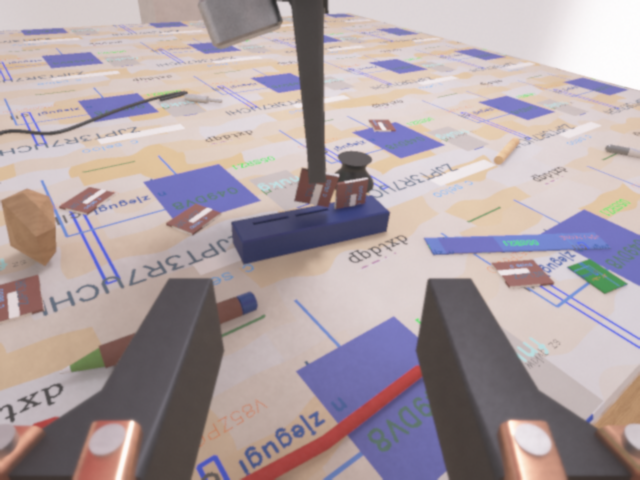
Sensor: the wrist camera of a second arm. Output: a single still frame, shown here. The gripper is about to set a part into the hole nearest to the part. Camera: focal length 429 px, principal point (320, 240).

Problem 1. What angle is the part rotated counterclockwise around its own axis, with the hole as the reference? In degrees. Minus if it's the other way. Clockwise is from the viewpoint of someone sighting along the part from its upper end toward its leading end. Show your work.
Across its leading end, its midline runs from (294, 200) to (328, 206)
Matched to the hole, that would run from (295, 206) to (327, 200)
So it's rolled about 27° clockwise
Answer: -27
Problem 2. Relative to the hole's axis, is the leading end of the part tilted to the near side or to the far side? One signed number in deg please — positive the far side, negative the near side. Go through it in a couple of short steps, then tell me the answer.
If it were straight, the part would be seen about 59° from end-on
It's seen about 39° from end-on
Its upper end leans 59 - 39 = 20° to the near side, so its leading end points to the far side
Answer: +20
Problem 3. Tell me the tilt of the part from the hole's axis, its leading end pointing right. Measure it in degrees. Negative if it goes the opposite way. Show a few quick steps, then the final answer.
Leading end at (311, 203)
20 mm back along its center line: (316, 184)
If it were straight, that would be at (312, 177)
The difference has a component of 4.3 px right
At about 1.54 px/mm, that's 4.3 / 1.54 = 2.8 mm
Its upper end leans asin(2.8 / 20) = 8° that way, so its leading end points left
Answer: -8
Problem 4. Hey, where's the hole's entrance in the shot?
(312, 212)
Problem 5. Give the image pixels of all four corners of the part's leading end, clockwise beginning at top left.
(294, 199), (328, 205), (328, 207), (293, 201)
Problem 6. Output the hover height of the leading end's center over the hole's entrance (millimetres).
6.7 mm
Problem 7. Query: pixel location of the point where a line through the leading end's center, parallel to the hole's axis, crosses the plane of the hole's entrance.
(310, 211)
